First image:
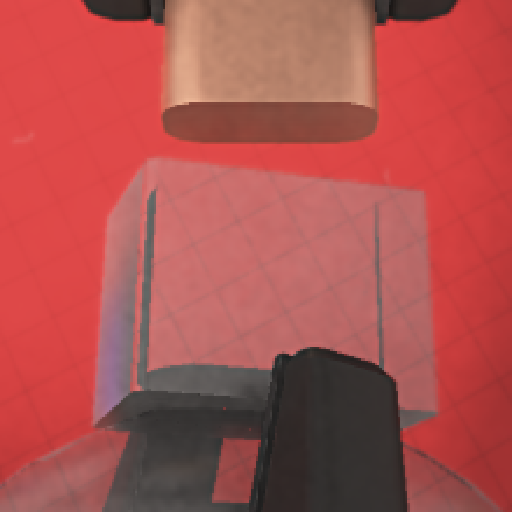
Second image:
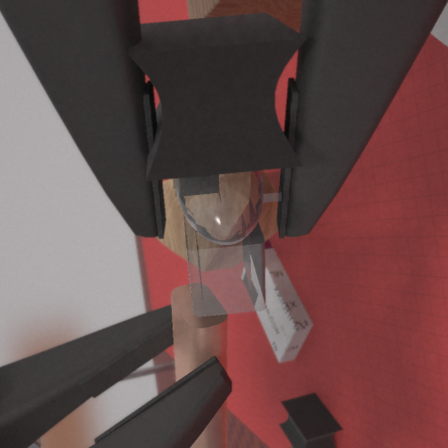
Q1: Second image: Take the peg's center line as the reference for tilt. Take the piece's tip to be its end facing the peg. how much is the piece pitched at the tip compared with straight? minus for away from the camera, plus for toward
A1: -2°
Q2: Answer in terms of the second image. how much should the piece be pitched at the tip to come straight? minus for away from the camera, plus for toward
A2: +2°
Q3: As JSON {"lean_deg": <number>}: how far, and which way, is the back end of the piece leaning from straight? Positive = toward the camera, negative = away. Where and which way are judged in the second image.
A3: {"lean_deg": 2}
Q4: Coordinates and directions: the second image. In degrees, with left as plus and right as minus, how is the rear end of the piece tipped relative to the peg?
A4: +3°
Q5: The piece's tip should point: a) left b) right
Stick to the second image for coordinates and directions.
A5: a
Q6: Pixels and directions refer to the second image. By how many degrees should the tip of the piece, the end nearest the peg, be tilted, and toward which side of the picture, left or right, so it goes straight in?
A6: 3° to the left
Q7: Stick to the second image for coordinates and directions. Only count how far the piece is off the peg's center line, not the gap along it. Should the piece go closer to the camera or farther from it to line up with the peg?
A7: Closer
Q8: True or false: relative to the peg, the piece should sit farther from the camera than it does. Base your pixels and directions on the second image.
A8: False
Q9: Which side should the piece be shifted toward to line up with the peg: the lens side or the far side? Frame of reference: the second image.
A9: the lens side
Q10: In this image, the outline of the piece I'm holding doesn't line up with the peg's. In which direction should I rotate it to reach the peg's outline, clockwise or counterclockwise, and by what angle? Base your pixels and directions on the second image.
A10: Counterclockwise, 18°.
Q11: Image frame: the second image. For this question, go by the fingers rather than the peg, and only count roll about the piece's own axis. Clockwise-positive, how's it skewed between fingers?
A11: -6°
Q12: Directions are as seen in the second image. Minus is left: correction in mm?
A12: -5.8 mm
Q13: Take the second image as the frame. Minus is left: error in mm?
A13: 5.8 mm
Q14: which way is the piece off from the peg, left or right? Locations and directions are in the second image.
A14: right
